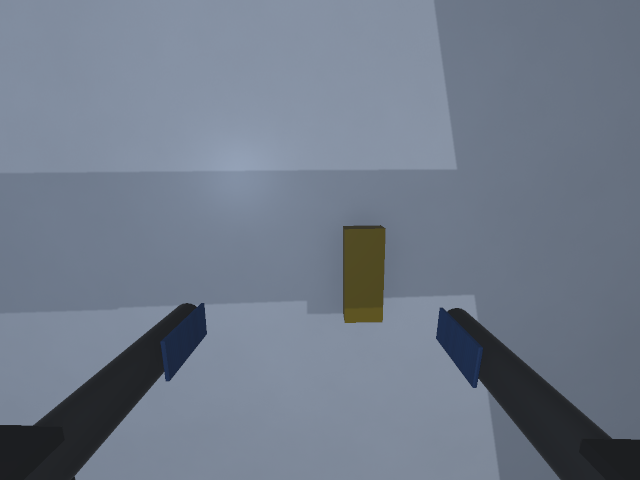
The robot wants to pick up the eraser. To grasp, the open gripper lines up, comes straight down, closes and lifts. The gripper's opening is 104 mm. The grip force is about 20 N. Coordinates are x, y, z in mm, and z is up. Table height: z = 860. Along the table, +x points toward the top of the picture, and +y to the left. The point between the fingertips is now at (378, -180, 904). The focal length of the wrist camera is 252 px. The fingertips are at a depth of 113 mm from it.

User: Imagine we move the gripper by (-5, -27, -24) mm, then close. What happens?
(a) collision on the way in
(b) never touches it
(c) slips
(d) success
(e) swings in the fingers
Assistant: b
